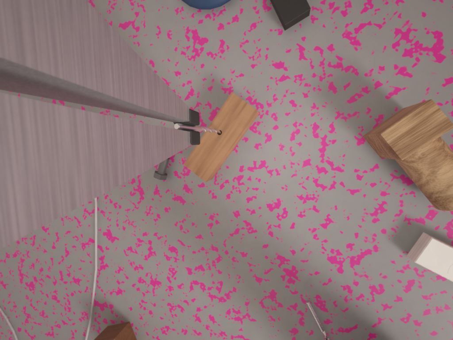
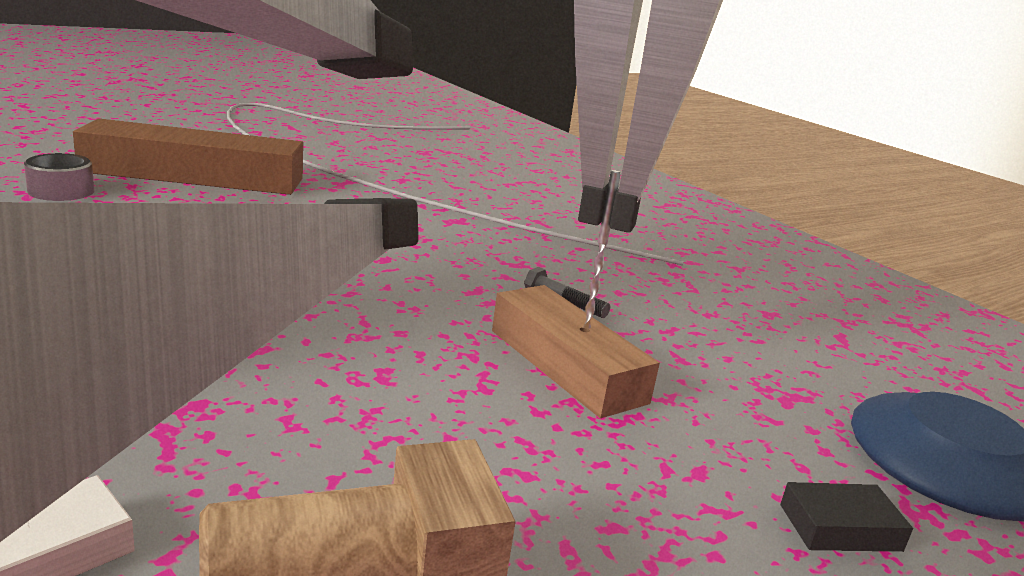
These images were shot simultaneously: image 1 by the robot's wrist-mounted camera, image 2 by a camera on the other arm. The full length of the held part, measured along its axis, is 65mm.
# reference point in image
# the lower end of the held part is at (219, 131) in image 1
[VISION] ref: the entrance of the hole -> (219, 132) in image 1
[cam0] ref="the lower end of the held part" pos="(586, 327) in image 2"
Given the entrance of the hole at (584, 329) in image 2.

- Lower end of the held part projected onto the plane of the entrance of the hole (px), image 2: (586, 330)
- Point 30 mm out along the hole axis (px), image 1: (208, 130)
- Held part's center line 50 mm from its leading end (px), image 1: (189, 128)
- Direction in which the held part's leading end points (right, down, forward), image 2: [-0.15, 0.94, 0.29]
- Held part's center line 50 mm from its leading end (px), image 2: (608, 209)
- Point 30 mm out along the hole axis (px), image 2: (596, 262)
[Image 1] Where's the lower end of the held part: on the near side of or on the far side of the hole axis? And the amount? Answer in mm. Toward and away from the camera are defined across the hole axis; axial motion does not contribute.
Near side, 0.1 mm
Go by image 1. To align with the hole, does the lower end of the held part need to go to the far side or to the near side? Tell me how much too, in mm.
Far side, 0.1 mm
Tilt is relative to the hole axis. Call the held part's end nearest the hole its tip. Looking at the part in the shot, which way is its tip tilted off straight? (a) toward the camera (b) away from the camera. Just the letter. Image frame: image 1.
a
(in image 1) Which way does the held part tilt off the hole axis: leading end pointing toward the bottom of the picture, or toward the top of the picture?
Up
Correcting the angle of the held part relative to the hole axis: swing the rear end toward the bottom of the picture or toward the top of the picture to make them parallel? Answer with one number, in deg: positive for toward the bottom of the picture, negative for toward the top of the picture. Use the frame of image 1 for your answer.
-2
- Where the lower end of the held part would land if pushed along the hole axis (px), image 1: (219, 131)
